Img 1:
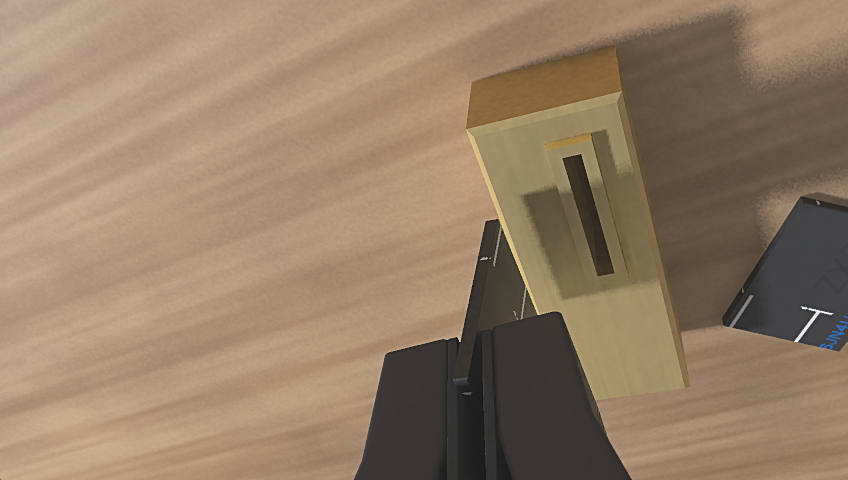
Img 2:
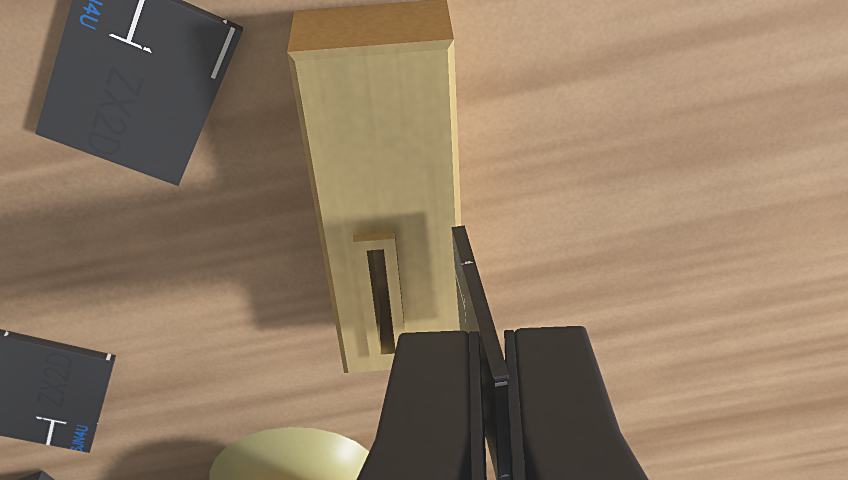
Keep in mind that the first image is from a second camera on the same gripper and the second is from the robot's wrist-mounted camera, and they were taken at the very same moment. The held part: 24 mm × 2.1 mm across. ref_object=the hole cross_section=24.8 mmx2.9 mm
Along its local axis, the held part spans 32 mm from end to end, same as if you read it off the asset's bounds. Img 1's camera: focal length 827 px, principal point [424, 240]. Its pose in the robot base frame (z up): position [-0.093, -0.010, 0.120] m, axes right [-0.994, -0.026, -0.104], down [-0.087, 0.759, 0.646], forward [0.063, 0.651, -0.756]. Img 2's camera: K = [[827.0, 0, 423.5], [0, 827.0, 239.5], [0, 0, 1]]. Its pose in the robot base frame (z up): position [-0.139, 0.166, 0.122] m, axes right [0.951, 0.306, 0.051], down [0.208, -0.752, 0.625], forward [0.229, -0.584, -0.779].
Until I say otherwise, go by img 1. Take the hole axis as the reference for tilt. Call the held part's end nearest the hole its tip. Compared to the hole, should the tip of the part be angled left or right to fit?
Left.
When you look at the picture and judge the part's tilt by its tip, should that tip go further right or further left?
The tip should go further left.
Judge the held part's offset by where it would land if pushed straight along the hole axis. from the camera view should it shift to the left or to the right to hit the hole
to the right
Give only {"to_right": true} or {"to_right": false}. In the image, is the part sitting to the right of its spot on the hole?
{"to_right": false}
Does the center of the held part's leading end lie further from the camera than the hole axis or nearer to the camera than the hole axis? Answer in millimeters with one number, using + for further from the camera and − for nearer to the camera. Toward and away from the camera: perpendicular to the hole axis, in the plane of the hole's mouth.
9.2
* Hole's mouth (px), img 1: [589, 218]
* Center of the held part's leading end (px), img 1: [514, 273]
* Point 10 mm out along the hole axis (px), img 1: [593, 260]
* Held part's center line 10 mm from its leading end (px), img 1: [507, 318]
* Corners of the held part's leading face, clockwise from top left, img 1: [485, 220], [498, 218], [541, 322], [529, 324]
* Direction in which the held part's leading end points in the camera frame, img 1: [0.19, -0.66, 0.73]
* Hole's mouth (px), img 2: [382, 304]
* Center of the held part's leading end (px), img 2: [462, 281]
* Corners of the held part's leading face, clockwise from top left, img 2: [451, 226], [464, 224], [471, 331], [459, 333]
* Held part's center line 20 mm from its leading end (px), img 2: [486, 370]
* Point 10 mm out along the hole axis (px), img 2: [382, 346]
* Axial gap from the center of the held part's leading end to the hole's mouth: 2.6 mm
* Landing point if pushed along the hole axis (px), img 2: [460, 271]
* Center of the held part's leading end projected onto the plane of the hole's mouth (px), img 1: [515, 263]
